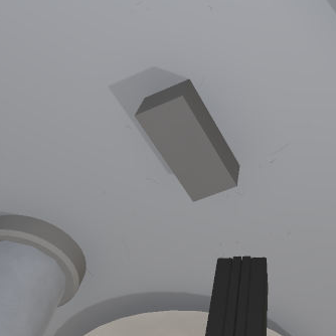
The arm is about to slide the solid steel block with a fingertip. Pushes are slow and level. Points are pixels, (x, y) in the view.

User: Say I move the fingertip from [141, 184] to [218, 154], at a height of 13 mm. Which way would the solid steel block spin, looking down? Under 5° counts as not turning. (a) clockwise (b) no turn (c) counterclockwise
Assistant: c

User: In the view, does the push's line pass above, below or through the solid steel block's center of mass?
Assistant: Below it
